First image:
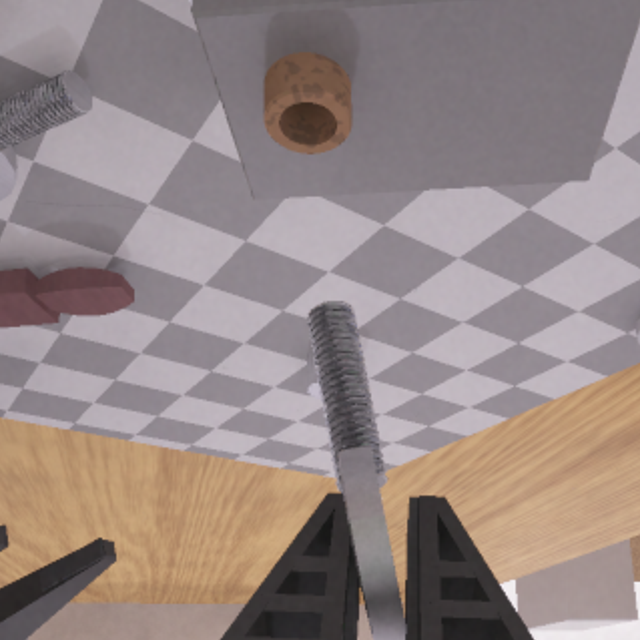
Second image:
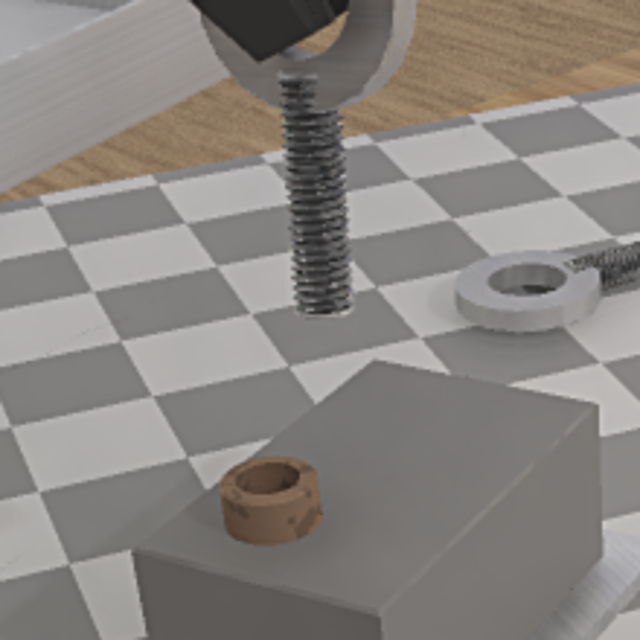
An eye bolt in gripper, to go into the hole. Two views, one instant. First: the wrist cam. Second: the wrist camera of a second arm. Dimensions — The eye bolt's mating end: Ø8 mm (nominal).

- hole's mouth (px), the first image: (308, 124)
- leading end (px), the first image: (330, 313)
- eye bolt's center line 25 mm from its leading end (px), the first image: (357, 454)
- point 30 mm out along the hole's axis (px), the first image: (310, 297)
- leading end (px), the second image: (324, 311)
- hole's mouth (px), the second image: (267, 478)
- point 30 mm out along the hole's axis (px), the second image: (239, 276)
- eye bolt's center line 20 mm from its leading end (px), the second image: (314, 154)
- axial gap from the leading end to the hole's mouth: 26.3 mm
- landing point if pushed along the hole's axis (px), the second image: (344, 489)
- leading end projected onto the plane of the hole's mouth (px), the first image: (328, 174)
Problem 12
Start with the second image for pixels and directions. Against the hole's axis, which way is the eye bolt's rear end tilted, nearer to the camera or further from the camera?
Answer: further
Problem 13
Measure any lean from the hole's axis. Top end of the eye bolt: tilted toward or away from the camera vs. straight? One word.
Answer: away
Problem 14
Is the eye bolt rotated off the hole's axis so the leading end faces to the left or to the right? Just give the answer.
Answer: left
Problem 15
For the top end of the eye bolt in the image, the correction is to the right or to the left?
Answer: left
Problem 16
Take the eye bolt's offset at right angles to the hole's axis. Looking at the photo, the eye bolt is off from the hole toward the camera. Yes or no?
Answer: Yes
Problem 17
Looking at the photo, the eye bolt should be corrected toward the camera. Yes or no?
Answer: No
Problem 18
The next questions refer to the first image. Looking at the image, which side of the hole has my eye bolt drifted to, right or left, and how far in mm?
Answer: Right, 3.1 mm
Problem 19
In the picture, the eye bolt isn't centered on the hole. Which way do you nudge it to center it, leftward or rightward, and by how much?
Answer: Leftward, 3.1 mm
